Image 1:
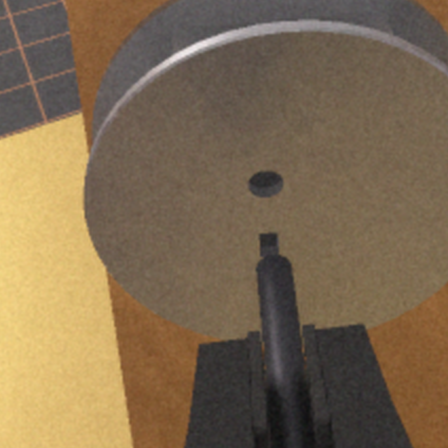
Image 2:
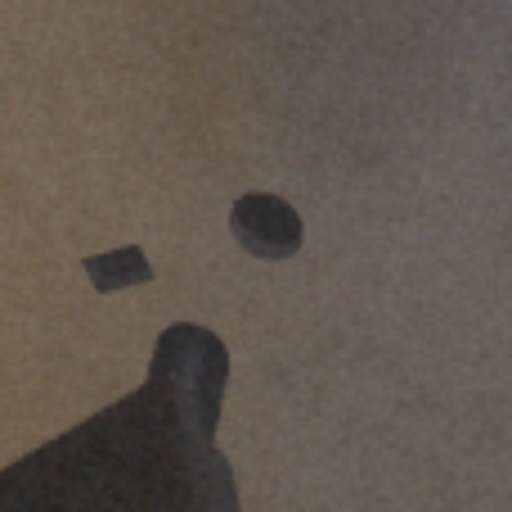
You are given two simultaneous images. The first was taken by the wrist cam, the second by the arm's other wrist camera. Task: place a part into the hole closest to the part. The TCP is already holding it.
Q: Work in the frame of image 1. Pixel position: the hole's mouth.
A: (265, 184)
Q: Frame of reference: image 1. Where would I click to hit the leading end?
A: (273, 266)
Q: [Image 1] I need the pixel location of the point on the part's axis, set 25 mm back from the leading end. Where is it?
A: (293, 437)
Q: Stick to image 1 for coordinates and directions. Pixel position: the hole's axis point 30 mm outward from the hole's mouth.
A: (285, 371)
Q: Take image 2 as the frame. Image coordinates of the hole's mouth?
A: (266, 226)
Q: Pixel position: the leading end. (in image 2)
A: (193, 353)
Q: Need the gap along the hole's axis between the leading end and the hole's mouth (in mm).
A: 12 mm
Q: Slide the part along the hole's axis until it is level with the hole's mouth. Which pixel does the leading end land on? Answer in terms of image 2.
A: (231, 237)
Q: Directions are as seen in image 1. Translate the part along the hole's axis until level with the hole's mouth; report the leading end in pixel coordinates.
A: (266, 198)
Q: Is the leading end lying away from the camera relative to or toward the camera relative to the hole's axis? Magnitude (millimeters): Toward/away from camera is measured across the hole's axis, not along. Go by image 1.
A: Away, 3 mm
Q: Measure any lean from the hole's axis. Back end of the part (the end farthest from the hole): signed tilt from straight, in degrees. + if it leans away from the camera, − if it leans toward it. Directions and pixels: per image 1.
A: -4°
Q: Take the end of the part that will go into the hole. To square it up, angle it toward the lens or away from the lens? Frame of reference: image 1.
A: Toward the lens
